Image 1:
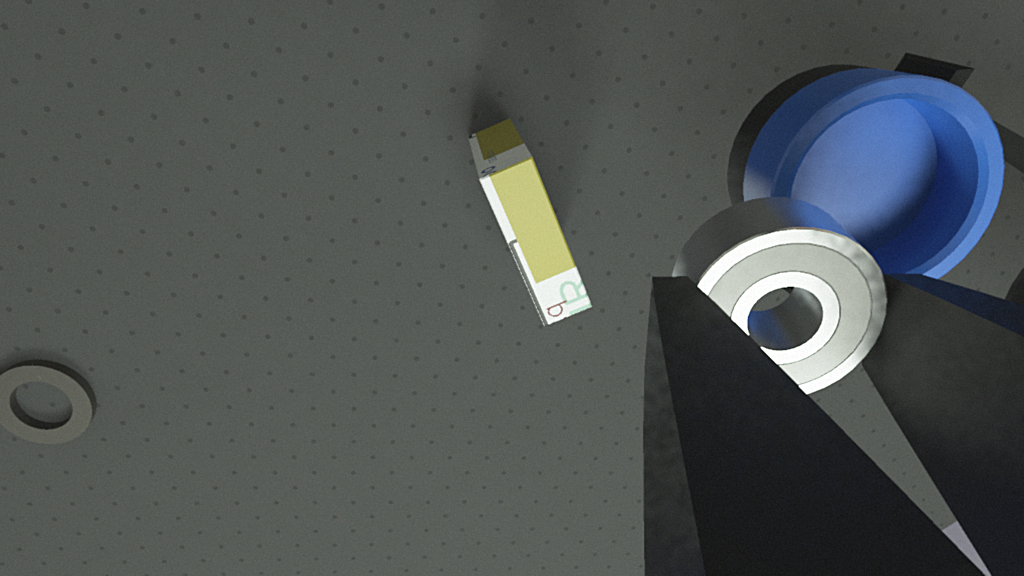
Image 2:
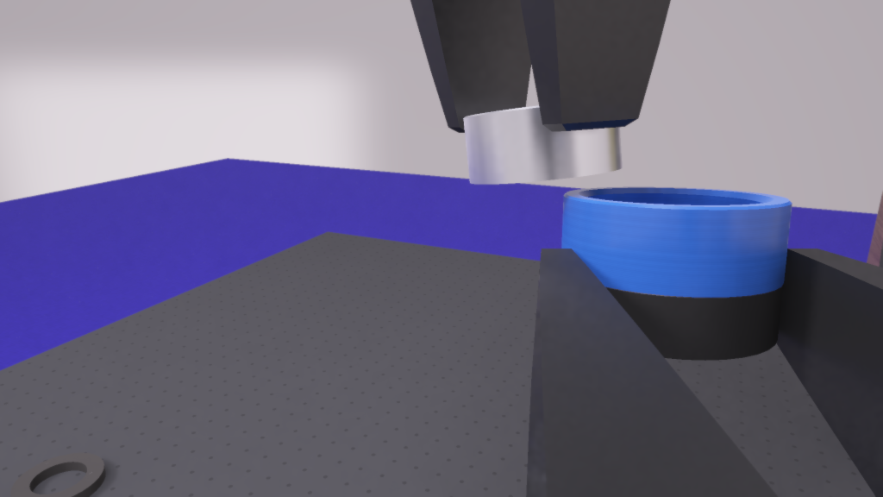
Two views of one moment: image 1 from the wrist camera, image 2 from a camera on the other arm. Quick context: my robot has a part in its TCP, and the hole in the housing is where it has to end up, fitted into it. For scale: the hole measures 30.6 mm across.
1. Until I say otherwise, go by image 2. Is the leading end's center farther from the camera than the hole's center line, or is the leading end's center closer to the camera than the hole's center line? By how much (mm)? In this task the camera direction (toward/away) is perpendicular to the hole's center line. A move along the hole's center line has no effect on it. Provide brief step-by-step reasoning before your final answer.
Image 2: leading end at (544, 174), hole at (671, 195)
Image 1: leading end at (761, 281), hole at (886, 196)
Let g be the gap along the axis, d the offset away from image 2's camera, and s the offset to the right in image 2
s ≈ -23.2 mm
In image 2 it looks 3.2 mm out along the axis: 1.0 g + 0.09 d + 0.01 s = 3.2
In image 1 it looks -8.9 mm out along the axis: 0.52 g - 0.82 d + 0.24 s = -8.9
Solving: g = 2.9 mm, d = 5.9 mm
Answer: 5.9 mm farther

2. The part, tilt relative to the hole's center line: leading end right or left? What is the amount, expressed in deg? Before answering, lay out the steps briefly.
Leading end at (544, 174)
10 mm back along its center line: (540, 123)
If it were straight, that would be at (546, 123)
The difference has a component of 5.5 px left
At about 5.18 px/mm, that's 5.5 / 5.18 = 1.1 mm
Its back end leans asin(1.1 / 10) = 6° that way, so its leading end points right
Answer: 6° right
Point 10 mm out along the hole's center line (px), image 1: (920, 212)
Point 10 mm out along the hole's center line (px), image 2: (674, 138)
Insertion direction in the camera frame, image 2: [0.00, 0.98, 0.18]
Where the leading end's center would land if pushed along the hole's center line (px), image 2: (543, 189)
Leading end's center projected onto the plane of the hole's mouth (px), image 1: (755, 275)

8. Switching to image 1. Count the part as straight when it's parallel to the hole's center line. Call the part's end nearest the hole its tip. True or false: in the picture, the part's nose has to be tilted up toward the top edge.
False

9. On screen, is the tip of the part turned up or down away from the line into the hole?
up

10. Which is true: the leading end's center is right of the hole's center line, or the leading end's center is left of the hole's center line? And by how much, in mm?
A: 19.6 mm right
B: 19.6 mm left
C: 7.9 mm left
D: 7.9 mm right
B

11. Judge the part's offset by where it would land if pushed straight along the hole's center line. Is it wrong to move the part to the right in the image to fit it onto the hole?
No
